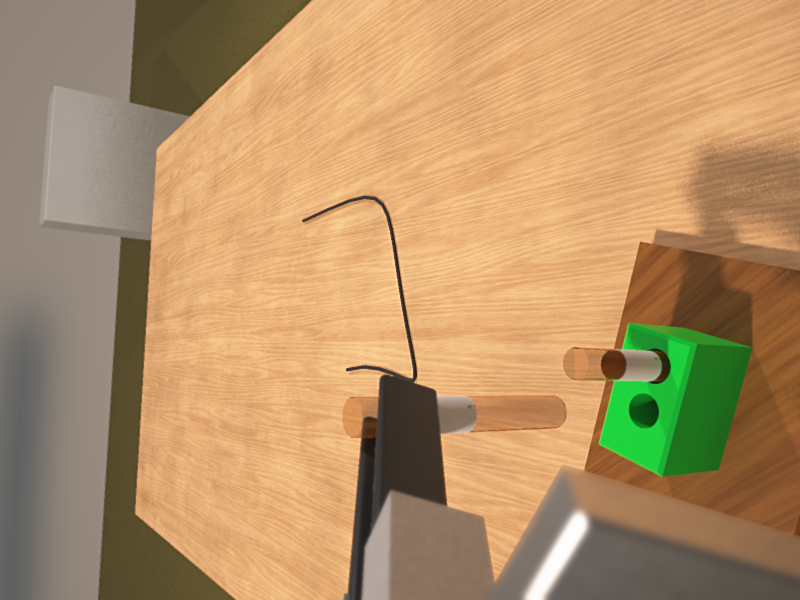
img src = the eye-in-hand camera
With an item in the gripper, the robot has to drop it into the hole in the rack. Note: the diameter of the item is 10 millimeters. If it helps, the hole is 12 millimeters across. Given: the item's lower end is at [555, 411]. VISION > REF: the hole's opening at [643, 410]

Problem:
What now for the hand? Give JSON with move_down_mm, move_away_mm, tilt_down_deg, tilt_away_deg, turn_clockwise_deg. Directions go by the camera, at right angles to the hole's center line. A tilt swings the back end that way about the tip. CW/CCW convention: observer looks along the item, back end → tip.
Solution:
{"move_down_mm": 0.4, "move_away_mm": -0.3, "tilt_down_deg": 0, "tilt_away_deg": 0, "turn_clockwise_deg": 0}
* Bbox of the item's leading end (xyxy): [544, 397, 566, 426]
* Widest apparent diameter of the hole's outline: 36 px
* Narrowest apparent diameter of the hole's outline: 30 px
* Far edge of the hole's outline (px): [628, 411]
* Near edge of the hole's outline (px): [658, 410]
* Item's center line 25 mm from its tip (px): [494, 413]
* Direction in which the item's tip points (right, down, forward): [0.83, 0.07, 0.56]
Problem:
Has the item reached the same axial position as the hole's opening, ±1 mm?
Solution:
No
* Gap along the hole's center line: 42.7 mm
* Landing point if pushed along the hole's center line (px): [642, 409]
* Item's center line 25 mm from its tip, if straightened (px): [494, 413]
